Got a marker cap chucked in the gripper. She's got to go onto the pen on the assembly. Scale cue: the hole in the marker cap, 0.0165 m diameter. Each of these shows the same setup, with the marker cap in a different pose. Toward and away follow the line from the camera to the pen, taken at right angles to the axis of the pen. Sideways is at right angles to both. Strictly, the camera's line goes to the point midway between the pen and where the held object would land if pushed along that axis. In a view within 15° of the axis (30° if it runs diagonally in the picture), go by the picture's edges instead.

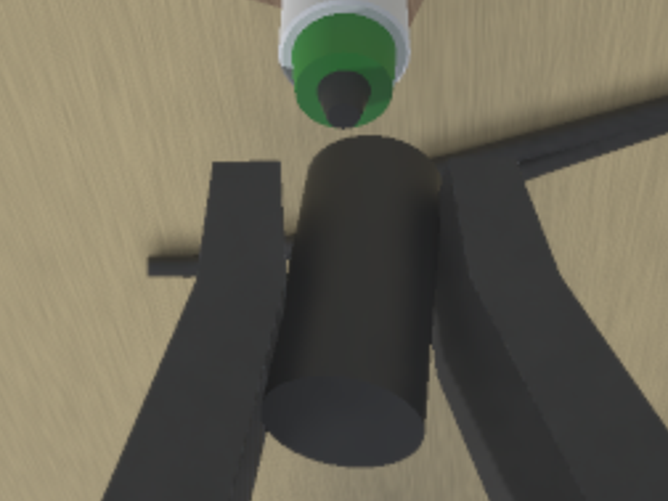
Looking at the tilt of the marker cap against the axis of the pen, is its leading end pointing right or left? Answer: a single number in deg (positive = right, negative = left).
+6.3
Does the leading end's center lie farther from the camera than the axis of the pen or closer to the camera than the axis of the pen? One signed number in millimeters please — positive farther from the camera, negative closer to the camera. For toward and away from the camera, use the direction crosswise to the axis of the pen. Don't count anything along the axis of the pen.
+1.5

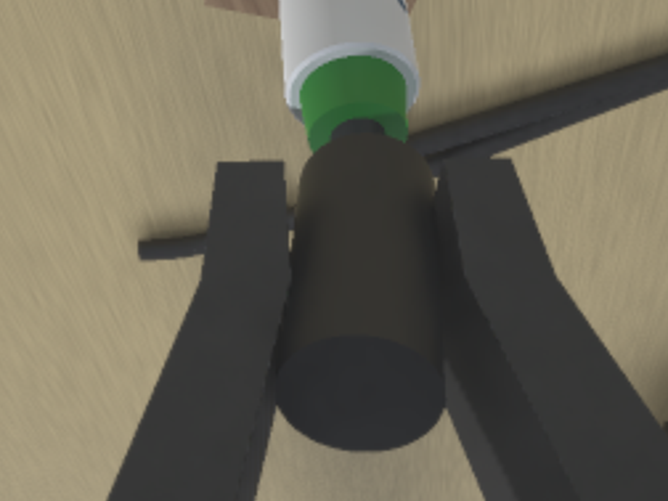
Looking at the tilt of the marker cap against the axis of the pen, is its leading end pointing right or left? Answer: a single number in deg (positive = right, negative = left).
+5.2
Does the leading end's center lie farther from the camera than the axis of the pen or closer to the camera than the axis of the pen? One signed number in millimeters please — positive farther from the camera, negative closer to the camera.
-2.0

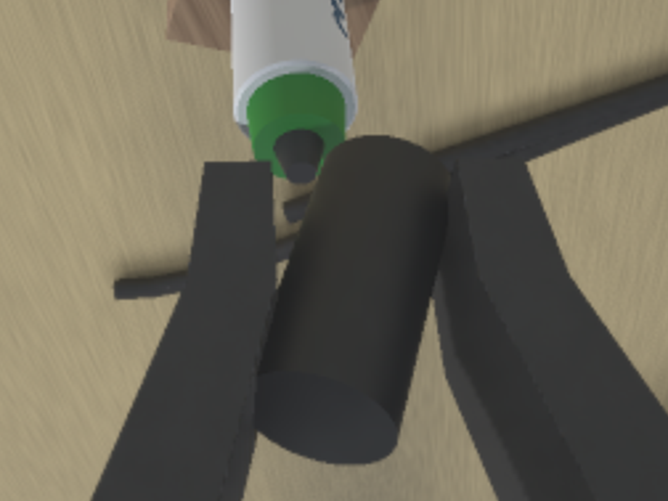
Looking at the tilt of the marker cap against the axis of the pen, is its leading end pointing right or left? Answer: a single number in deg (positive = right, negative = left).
+18.2
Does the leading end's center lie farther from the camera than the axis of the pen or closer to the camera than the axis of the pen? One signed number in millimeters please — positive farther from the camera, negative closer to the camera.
-9.2

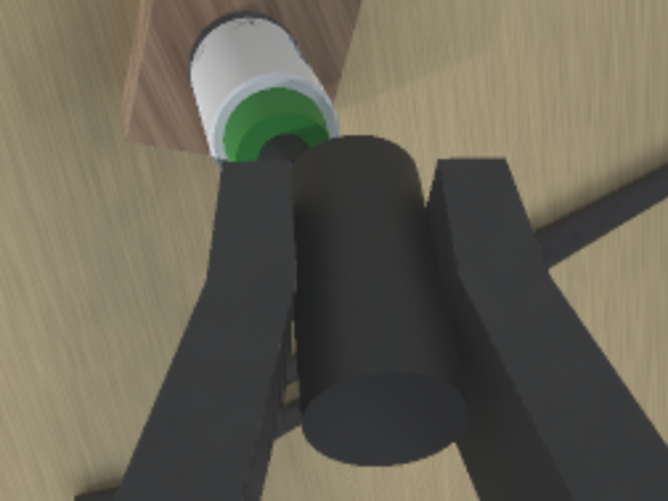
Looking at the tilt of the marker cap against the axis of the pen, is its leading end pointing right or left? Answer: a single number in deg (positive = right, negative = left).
+13.4

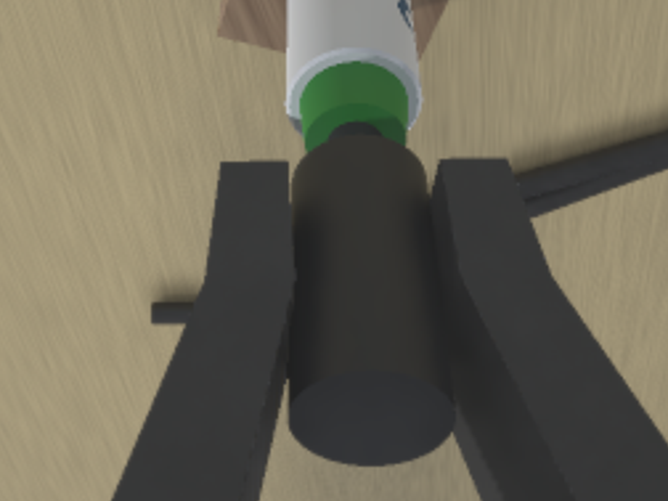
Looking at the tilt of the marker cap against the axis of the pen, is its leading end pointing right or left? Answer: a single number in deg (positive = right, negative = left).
0.0

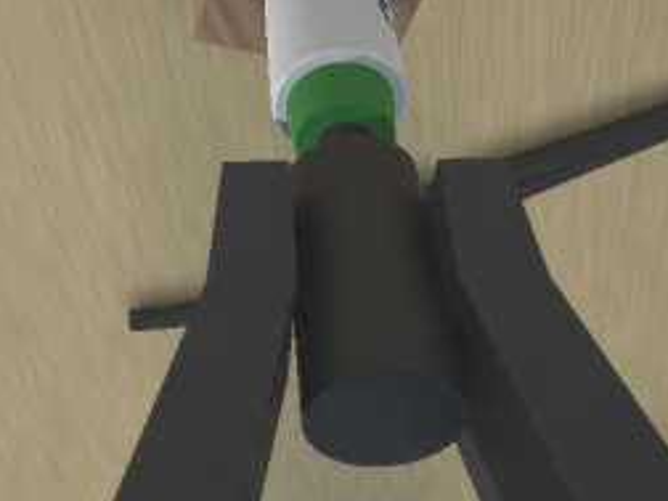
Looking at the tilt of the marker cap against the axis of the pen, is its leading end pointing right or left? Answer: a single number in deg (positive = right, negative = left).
0.0
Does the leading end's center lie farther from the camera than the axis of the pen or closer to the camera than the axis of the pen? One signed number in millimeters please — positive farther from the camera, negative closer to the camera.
0.0

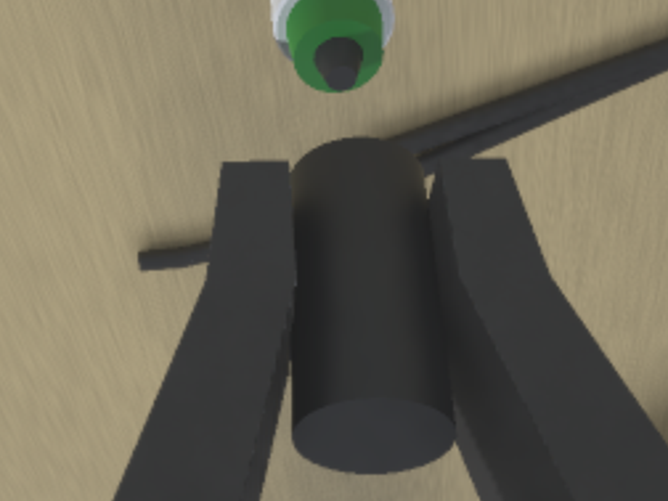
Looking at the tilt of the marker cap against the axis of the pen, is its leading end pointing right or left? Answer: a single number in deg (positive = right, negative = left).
+3.3
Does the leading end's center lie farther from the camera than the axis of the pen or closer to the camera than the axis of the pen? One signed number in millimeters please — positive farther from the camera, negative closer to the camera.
-2.8

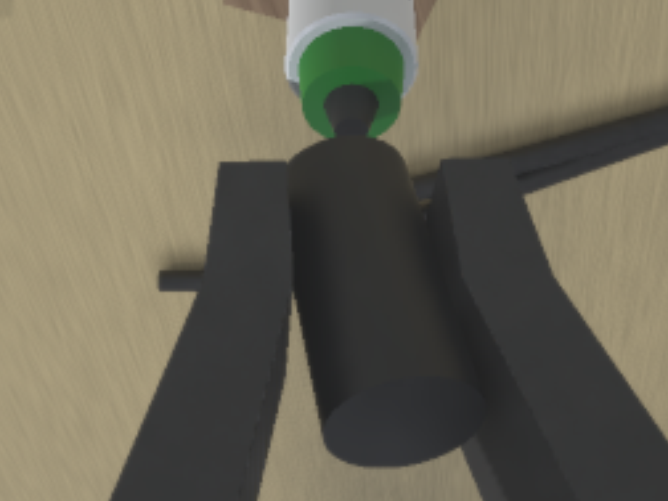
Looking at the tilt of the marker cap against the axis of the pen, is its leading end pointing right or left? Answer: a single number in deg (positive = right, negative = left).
-10.7
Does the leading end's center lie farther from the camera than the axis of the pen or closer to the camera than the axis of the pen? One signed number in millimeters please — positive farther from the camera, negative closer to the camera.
+0.7
